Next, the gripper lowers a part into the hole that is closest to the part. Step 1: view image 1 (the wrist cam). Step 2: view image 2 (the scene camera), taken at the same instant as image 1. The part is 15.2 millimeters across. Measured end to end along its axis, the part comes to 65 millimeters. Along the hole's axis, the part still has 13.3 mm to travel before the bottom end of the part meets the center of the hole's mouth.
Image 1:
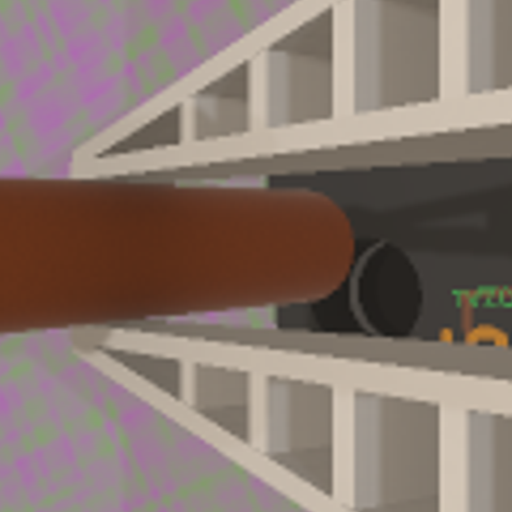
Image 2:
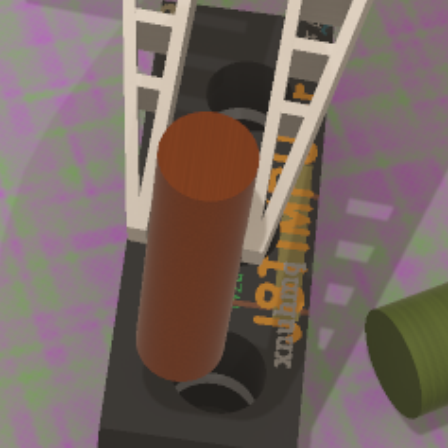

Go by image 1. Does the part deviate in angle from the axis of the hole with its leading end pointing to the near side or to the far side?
near side
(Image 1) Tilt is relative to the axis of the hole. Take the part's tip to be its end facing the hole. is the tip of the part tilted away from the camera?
no
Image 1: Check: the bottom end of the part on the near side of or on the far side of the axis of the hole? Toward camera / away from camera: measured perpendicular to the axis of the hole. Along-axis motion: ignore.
far side
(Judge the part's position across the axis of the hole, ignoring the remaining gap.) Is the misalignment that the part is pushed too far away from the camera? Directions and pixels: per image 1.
Yes
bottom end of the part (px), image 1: (303,246)
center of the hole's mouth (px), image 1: (364,295)
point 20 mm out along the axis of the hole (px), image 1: (306,301)
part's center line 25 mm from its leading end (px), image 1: (193,249)
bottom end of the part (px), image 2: (180,340)
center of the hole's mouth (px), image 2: (218,371)
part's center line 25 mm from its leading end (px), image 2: (190,275)
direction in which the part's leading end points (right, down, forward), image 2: [-0.04, 0.55, 0.84]
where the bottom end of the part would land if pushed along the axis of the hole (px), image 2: (174,380)
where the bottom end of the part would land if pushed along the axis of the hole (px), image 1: (341,246)
